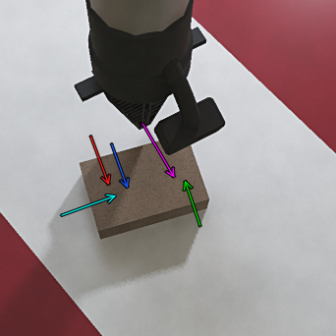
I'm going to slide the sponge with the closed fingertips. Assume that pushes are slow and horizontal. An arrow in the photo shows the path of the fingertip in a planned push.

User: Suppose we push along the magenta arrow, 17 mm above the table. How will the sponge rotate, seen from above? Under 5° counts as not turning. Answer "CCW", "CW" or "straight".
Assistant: CW
